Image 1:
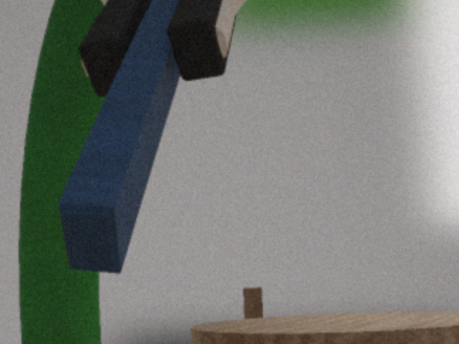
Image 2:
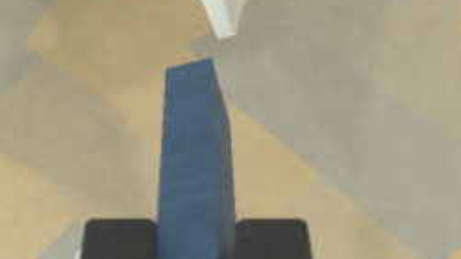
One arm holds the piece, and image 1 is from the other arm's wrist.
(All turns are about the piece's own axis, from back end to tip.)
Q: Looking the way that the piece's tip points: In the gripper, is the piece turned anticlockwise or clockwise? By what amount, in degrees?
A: 15 degrees anticlockwise
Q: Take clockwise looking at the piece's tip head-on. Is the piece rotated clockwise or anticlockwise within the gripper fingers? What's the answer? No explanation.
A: clockwise
